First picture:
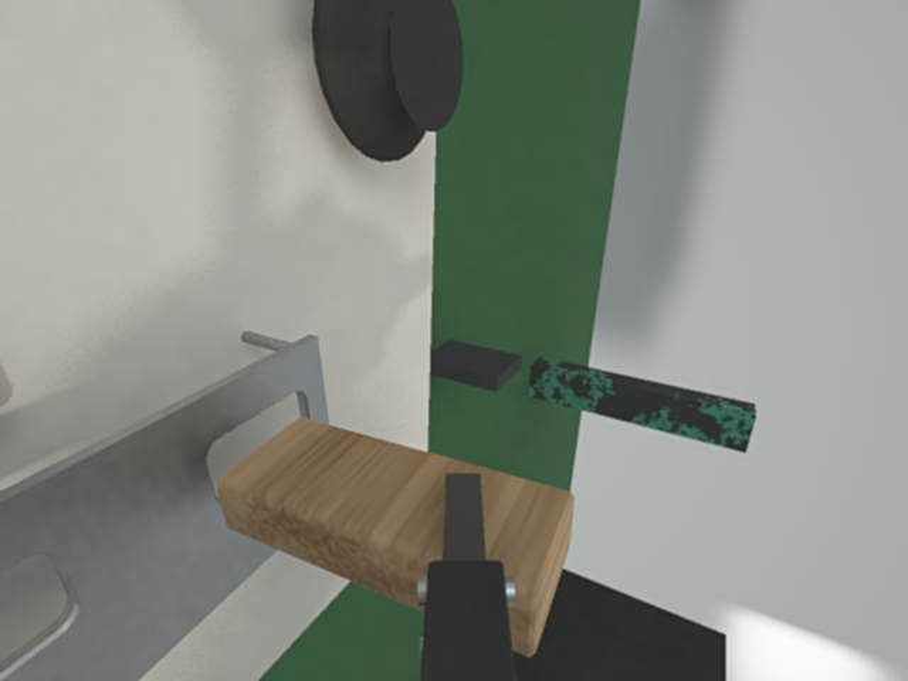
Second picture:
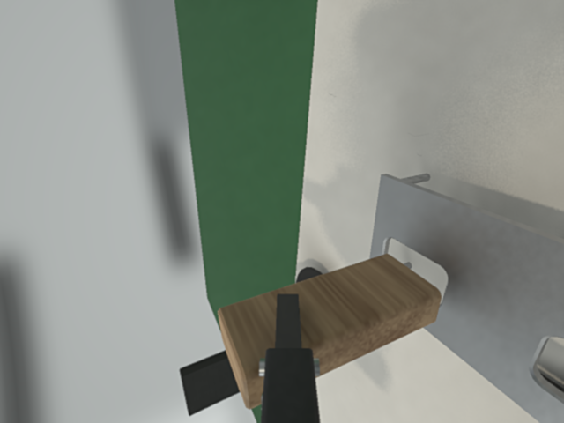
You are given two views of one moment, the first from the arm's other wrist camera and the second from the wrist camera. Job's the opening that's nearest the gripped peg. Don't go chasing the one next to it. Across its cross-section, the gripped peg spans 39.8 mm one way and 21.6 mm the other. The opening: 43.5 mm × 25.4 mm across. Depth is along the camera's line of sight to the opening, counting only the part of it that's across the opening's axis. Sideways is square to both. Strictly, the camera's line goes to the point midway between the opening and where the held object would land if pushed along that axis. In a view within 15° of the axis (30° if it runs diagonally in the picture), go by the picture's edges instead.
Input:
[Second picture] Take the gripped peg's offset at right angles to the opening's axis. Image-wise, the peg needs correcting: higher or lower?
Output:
Higher

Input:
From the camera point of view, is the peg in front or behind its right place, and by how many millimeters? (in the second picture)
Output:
In front, 6.1 mm

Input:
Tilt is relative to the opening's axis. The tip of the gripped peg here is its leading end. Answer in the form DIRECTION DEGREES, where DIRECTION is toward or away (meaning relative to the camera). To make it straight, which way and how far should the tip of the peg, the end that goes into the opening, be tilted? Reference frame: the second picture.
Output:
away 3

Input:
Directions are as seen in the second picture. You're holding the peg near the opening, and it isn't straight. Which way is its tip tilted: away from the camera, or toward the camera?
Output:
toward
